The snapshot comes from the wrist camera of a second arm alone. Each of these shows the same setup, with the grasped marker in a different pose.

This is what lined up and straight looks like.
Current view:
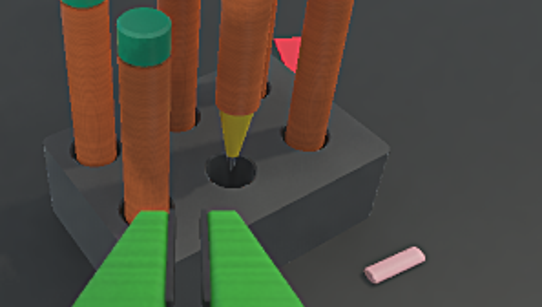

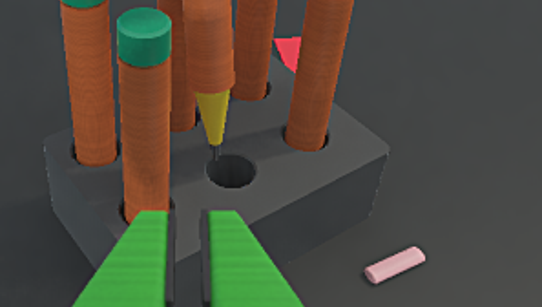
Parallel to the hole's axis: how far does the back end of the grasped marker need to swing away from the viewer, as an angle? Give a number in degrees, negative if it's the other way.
-7
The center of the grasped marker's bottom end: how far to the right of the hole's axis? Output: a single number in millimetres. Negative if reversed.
-5.7
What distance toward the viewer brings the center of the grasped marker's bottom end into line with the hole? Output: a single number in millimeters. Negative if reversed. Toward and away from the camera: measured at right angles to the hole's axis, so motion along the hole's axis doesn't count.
-3.5
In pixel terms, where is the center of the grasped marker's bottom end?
(216, 159)
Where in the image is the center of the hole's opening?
(230, 169)
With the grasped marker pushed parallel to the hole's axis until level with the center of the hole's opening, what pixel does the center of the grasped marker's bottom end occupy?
(215, 174)
